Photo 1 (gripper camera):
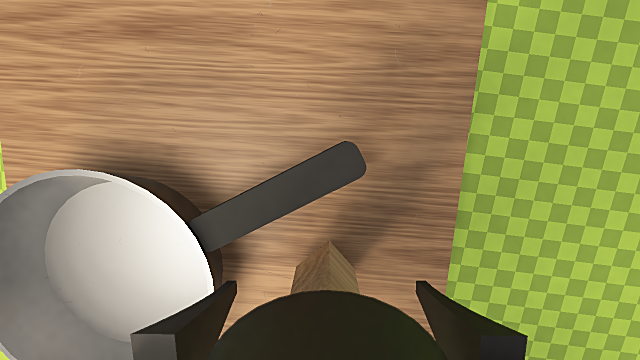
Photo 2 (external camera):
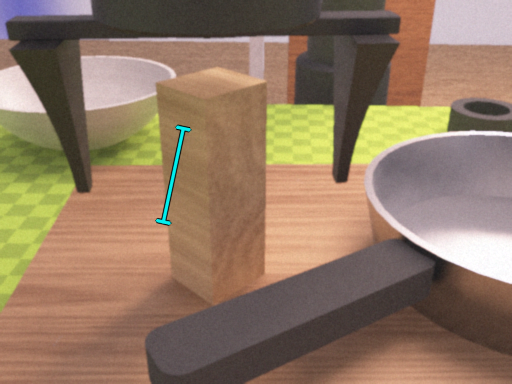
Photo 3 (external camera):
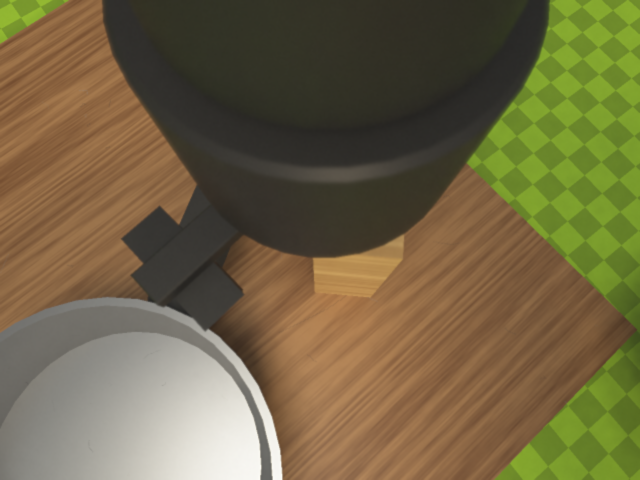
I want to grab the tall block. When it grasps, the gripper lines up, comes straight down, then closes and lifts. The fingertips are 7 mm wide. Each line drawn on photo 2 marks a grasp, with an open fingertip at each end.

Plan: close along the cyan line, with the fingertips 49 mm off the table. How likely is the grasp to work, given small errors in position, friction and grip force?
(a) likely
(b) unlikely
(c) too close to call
b

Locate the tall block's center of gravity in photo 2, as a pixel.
[215, 187]
